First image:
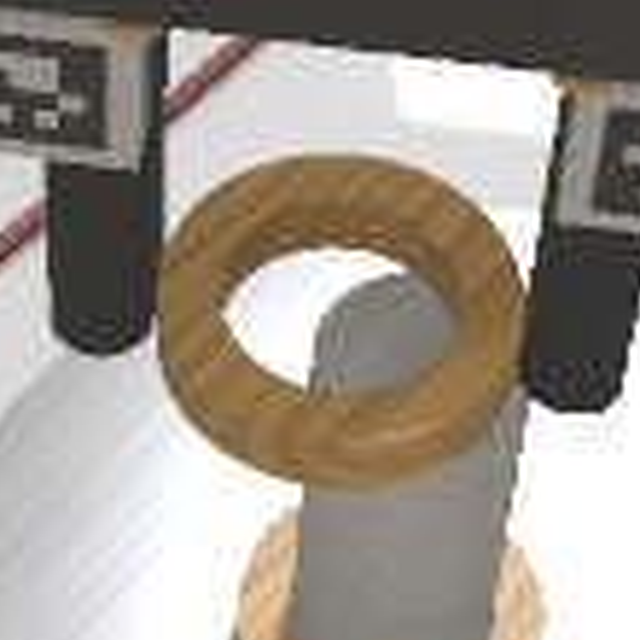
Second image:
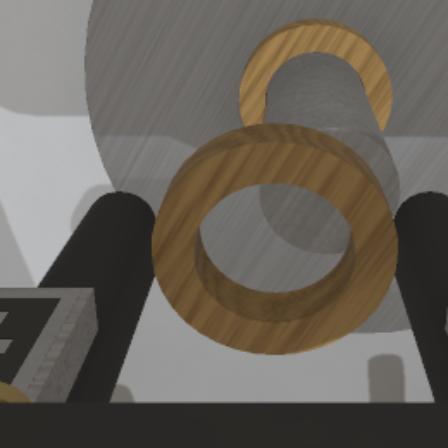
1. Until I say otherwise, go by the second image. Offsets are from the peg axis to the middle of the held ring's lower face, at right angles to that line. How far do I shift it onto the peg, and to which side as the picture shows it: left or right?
8.5 mm to the right

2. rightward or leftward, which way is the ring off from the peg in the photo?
leftward

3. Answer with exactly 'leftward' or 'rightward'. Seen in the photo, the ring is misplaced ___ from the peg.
leftward

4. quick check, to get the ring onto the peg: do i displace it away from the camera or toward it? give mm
toward the camera, 2.6 mm

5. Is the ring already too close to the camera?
No

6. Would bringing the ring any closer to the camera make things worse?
No
